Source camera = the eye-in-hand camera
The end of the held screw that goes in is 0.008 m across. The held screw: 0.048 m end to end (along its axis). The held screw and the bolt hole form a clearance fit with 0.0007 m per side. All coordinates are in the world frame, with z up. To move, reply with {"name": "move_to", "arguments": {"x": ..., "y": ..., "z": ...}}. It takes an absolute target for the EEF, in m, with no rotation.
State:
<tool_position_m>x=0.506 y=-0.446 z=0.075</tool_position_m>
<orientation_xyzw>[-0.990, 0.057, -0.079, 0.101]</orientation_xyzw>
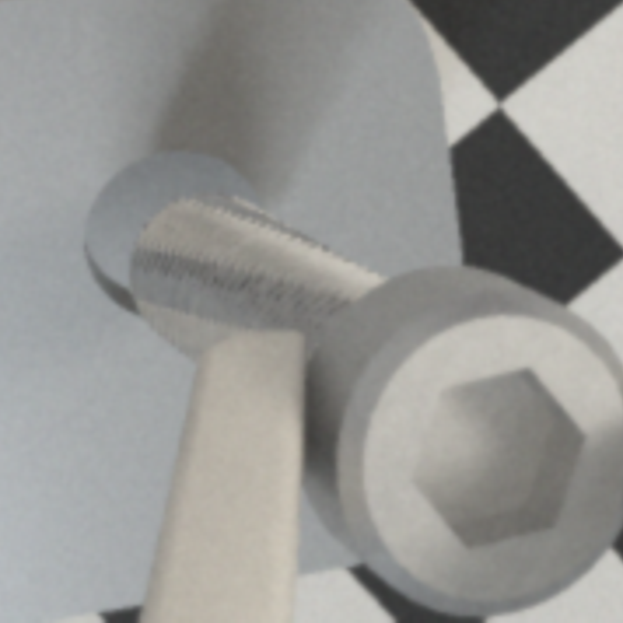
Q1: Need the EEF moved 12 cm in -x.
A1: {"name": "move_to", "arguments": {"x": 0.386, "y": -0.446, "z": 0.075}}
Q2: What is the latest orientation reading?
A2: [-0.990, 0.057, -0.079, 0.101]
